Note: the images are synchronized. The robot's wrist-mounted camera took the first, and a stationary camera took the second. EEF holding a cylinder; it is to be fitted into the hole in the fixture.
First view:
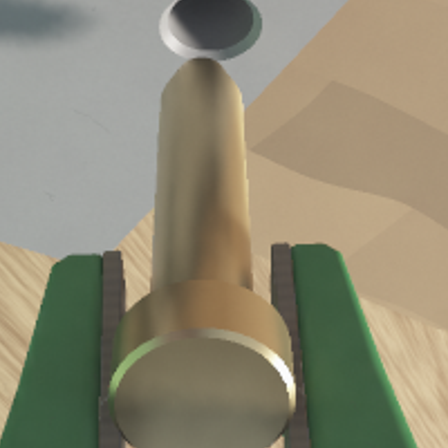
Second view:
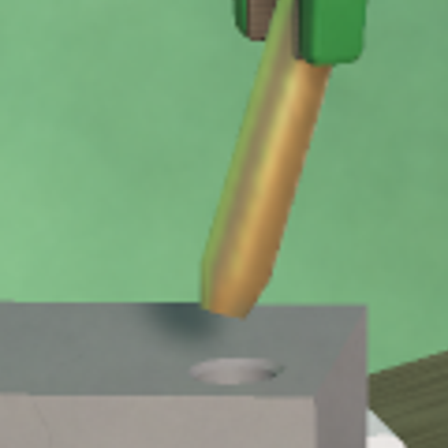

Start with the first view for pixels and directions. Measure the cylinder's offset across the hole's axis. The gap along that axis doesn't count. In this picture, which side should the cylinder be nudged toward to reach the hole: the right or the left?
It should be nudged toward the right.

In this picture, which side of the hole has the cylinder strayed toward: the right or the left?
It has strayed toward the left.

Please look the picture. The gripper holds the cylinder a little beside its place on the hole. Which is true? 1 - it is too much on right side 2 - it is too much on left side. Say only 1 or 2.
2

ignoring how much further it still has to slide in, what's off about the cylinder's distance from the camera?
it's too far

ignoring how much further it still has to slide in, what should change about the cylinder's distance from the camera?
make it closer

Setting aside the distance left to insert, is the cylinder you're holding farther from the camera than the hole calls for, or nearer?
Farther

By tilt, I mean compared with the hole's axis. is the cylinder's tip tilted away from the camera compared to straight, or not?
yes
